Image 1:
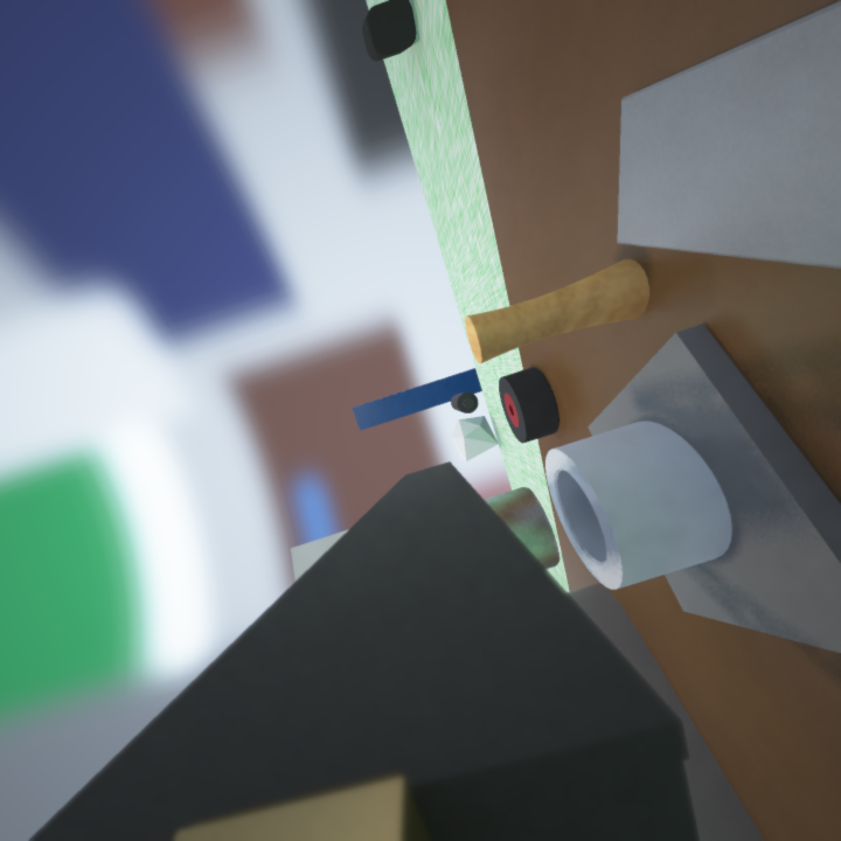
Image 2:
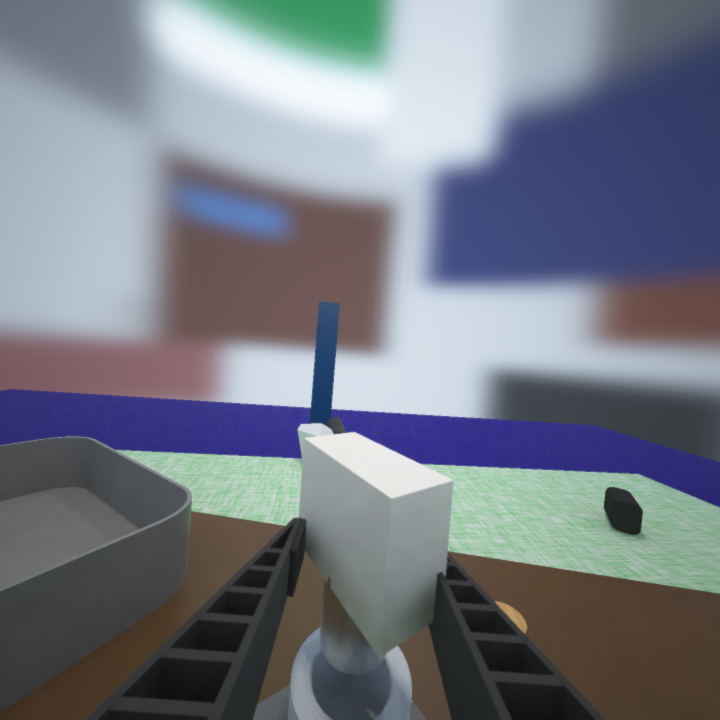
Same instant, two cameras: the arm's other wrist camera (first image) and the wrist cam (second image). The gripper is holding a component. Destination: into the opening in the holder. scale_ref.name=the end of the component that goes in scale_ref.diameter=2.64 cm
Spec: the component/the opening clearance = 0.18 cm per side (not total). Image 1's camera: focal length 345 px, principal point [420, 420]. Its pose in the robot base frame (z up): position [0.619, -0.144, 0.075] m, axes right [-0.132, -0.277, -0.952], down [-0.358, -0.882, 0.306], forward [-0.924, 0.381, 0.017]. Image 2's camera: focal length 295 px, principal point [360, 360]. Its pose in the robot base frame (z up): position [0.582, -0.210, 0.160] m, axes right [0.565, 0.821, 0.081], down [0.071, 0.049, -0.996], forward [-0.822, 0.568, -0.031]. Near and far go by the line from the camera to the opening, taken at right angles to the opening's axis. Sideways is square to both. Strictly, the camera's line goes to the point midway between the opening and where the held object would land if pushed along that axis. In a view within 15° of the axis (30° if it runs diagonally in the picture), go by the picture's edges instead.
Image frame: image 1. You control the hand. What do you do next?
It's lined up and straight, so slide it straight in.

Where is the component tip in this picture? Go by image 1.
[541, 524]

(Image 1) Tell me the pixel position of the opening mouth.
[577, 515]

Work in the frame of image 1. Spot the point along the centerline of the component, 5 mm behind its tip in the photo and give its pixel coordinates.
[526, 528]

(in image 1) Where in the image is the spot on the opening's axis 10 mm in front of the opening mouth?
[548, 524]

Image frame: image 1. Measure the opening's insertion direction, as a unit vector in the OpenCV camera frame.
[0.95, -0.31, -0.02]

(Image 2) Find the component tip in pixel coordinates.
[354, 639]

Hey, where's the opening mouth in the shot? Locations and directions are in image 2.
[351, 673]

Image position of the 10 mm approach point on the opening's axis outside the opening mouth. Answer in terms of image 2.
[353, 648]

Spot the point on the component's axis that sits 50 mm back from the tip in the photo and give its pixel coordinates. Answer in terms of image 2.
[363, 511]

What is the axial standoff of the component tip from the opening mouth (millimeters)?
12 mm

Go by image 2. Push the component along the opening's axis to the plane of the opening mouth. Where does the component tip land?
[351, 669]

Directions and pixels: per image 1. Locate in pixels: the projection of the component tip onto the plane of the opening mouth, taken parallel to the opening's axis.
[575, 513]
